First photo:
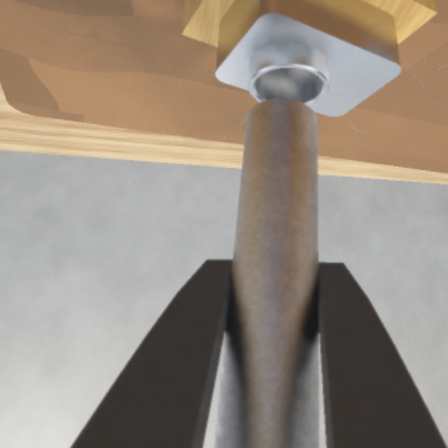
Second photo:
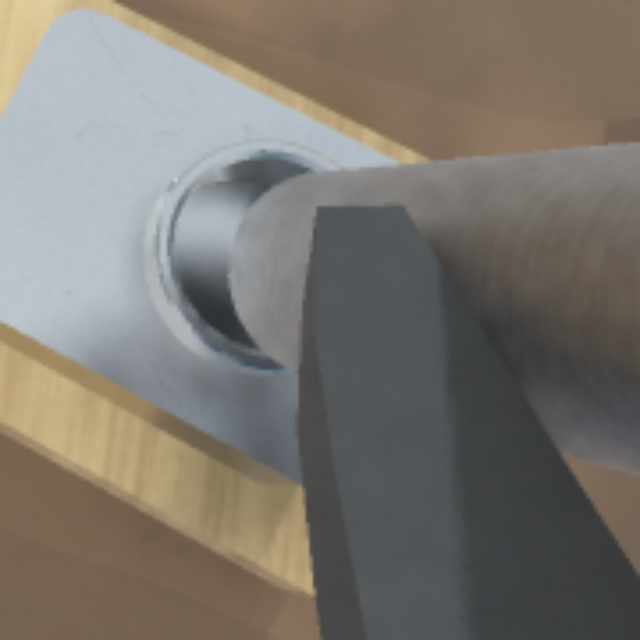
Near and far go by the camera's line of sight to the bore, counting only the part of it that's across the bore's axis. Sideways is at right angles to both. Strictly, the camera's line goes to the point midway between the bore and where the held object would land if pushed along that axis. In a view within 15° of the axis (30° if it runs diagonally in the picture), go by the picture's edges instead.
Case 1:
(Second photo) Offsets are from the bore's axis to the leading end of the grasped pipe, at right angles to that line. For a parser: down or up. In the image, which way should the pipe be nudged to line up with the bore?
up
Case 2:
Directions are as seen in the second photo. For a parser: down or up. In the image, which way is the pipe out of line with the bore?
down
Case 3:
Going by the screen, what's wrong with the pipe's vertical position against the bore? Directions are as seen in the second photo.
It's low
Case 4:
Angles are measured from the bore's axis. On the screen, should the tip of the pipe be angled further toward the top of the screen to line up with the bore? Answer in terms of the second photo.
No
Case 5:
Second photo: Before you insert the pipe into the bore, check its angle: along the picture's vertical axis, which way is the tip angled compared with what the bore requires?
Up
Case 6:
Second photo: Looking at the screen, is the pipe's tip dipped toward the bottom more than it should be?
No
